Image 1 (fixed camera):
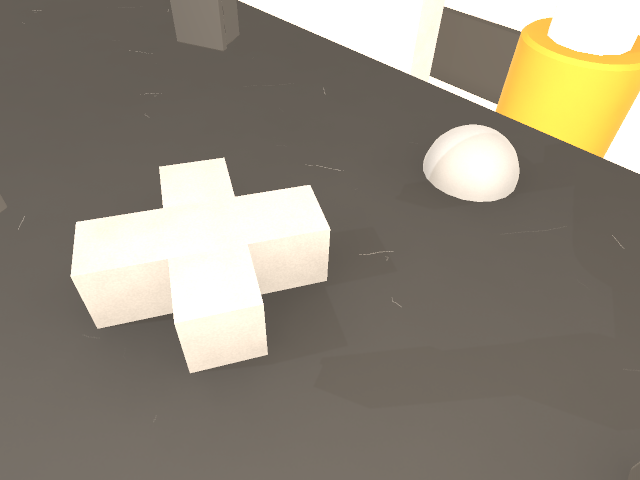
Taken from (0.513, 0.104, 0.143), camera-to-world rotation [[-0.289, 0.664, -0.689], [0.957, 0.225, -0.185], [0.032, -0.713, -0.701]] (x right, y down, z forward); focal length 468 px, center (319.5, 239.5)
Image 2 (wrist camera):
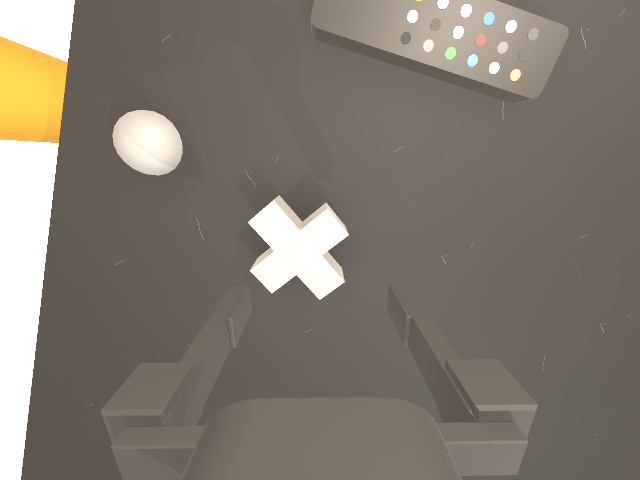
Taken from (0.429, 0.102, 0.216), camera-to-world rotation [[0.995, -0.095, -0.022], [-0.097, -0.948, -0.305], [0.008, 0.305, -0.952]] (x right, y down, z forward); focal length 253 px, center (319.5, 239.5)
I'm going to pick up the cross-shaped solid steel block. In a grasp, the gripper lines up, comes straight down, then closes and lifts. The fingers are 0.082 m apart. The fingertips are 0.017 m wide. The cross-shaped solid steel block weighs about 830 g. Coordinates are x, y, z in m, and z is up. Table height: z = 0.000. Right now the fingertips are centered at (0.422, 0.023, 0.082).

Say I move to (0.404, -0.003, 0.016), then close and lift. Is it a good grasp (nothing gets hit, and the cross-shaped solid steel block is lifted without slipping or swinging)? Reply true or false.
false
